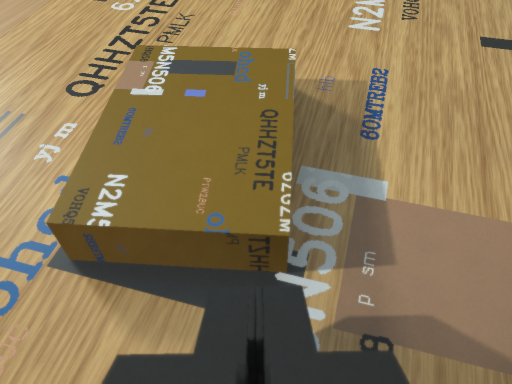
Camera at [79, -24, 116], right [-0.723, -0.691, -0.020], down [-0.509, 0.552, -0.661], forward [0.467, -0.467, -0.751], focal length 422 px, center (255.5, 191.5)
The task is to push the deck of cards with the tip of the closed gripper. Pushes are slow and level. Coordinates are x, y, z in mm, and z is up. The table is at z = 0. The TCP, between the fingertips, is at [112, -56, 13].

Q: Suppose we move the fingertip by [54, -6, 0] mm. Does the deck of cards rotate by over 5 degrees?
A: Yes

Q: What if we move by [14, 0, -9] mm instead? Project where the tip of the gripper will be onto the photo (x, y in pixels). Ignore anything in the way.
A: [222, 305]

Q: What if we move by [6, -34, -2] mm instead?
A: [322, 235]
